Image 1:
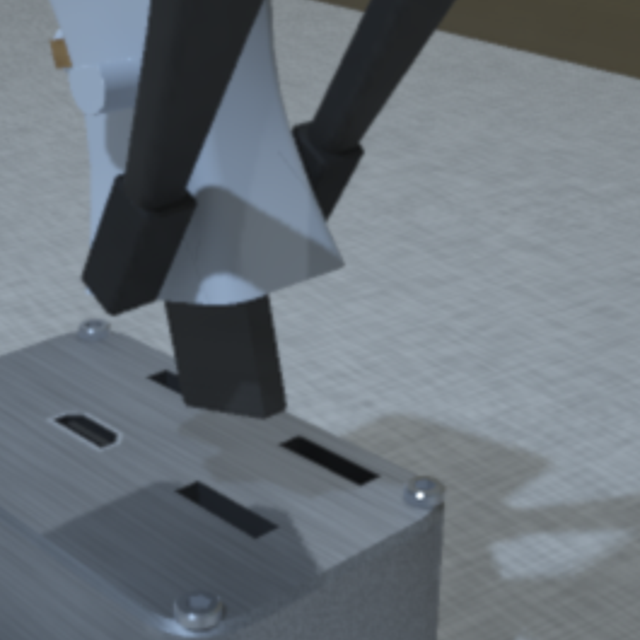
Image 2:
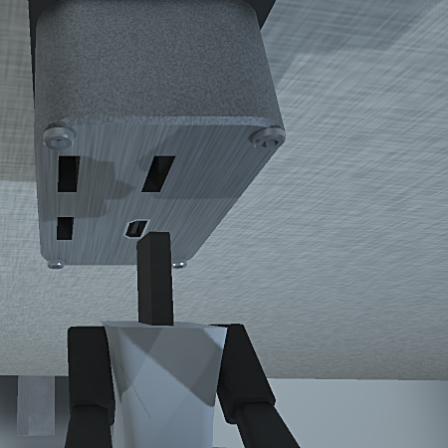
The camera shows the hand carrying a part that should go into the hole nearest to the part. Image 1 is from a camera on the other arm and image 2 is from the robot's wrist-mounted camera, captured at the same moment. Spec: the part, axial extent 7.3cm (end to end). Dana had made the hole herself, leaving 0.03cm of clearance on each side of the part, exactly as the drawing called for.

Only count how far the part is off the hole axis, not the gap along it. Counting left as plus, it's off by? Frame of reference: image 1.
-1.9 mm
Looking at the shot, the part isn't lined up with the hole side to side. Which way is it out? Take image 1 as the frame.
Right
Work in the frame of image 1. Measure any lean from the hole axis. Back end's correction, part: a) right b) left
a
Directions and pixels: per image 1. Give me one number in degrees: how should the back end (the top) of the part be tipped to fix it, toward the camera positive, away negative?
+11°
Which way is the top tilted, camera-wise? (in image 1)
Away from the camera.
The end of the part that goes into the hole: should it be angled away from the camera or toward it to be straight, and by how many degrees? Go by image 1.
Away from the camera, 11°
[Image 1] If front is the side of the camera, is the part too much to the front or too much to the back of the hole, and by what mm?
Too much to the back, 1.9 mm.
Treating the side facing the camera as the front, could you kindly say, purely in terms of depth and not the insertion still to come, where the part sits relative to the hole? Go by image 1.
Behind it
